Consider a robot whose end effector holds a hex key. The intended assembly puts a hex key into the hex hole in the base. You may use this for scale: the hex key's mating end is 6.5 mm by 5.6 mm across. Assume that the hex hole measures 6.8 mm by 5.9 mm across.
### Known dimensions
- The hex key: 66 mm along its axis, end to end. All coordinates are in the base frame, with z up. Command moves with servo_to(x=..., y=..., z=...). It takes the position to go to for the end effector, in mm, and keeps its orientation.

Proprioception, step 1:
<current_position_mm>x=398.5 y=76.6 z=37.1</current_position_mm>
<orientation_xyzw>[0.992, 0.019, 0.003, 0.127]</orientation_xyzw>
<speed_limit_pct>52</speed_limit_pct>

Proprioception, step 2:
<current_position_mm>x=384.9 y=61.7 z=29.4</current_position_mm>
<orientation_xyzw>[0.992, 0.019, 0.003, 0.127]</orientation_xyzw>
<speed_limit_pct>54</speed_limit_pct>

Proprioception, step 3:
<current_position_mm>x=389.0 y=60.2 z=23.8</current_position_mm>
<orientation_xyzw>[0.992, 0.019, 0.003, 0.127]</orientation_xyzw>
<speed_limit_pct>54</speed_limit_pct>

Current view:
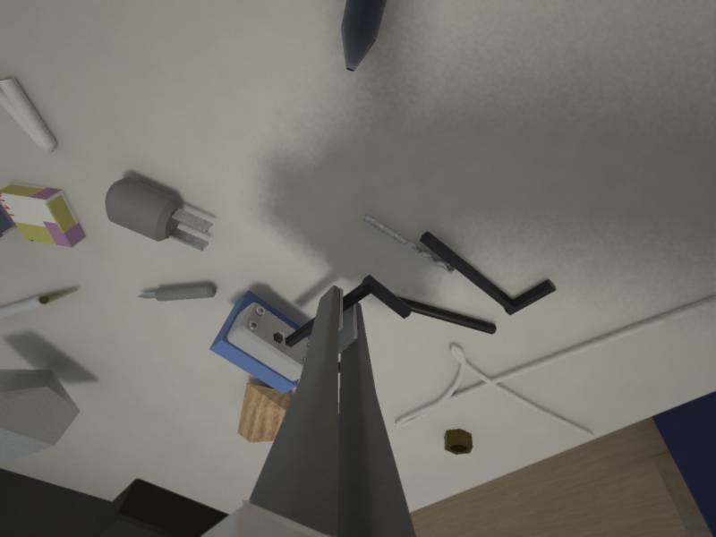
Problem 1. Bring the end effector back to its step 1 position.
servo_to(x=398.5, y=76.6, z=37.1)
